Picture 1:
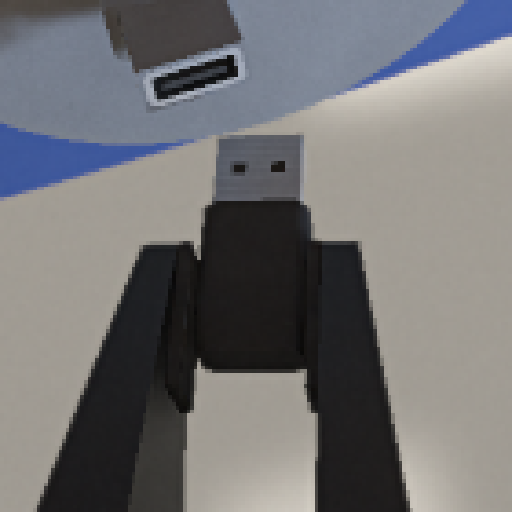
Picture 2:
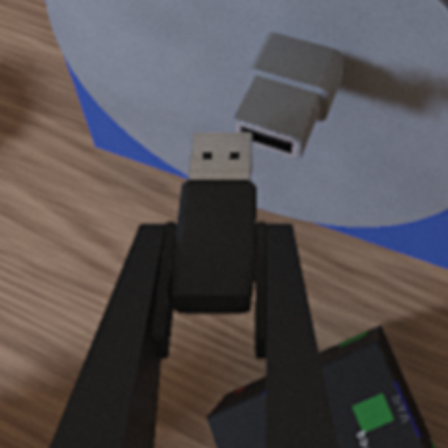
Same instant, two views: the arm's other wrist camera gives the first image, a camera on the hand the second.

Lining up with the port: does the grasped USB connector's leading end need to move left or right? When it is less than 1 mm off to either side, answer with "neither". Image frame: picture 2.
right
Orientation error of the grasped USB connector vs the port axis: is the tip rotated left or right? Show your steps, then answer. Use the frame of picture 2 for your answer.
Tip at (222, 138)
30 mm back along its center line: (213, 282)
If it were straight, that would be at (153, 274)
The difference has a component of 57.8 px right
At about 5.82 px/mm, that's 57.8 / 5.82 = 9.9 mm
Its rear end leans asin(9.9 / 30) = 19° that way, so its tip points left
=> left
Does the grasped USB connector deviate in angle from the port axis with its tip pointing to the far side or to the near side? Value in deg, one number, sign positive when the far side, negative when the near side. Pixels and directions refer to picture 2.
9
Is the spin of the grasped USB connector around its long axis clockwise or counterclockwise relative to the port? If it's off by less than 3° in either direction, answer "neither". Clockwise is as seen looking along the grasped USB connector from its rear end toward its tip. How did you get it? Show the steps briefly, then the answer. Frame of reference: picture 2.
Across its tip, its midline runs from (193, 138) to (252, 138)
Matched to the port, that would run from (193, 138) to (252, 138)
So it's rolled about 0°
=> neither
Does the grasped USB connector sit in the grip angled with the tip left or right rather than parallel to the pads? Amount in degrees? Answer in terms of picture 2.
0°
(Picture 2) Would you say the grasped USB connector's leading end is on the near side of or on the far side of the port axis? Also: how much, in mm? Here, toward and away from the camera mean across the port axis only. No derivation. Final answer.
near side, 6.4 mm
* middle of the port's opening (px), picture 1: (195, 77)
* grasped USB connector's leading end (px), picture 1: (261, 143)
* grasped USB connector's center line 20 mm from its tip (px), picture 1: (255, 266)
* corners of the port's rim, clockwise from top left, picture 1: (150, 78), (234, 53), (238, 76), (157, 101)
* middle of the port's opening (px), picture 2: (266, 139)
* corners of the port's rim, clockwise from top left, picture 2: (240, 125), (292, 141), (292, 154), (240, 137)
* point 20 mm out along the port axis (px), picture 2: (230, 219)
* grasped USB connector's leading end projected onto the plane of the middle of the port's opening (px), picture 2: (238, 108)
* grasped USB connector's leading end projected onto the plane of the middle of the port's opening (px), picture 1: (244, 103)
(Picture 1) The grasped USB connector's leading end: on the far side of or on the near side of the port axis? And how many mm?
far side, 9.2 mm
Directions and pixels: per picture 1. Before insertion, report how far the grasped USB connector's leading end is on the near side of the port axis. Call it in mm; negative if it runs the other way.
-9.2
